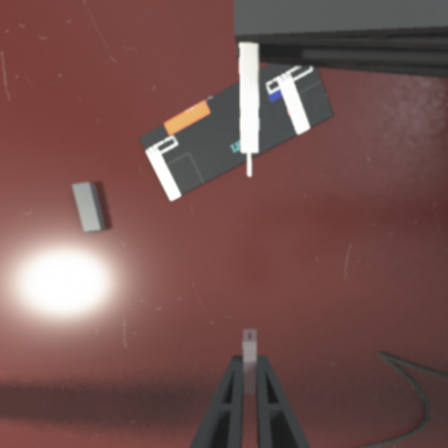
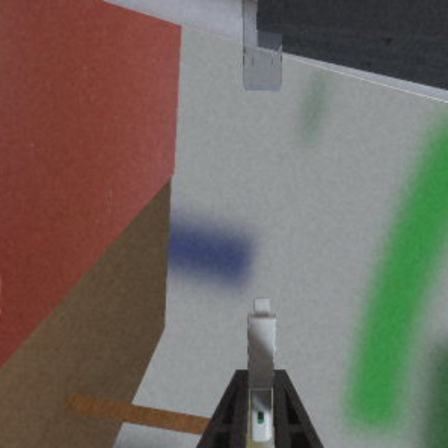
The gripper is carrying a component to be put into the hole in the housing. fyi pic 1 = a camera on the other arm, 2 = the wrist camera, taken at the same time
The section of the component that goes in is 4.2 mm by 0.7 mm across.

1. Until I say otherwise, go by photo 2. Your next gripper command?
It's lined up and straight, so push it straight in.

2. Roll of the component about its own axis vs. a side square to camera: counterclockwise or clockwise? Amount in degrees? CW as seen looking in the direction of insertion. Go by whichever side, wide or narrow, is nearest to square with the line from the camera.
Hard to tell from this view: probably between 16.0 deg clockwise and 31.0 deg counterclockwise. A closer look or another angle would help.

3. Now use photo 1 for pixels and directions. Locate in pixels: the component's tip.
[249, 175]

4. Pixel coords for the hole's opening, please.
[249, 335]

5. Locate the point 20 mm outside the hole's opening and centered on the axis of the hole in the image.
[249, 281]

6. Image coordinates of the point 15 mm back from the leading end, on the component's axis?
[249, 105]

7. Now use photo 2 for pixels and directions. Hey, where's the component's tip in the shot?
[261, 298]

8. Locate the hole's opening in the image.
[262, 87]

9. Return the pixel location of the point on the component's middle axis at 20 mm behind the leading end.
[261, 360]

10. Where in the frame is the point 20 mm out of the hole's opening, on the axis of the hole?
[262, 185]

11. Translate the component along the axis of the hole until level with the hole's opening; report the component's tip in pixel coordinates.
[262, 87]

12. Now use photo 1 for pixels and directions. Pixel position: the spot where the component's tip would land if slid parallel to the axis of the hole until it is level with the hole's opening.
[249, 335]

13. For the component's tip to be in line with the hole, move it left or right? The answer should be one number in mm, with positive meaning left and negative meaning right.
-0.1
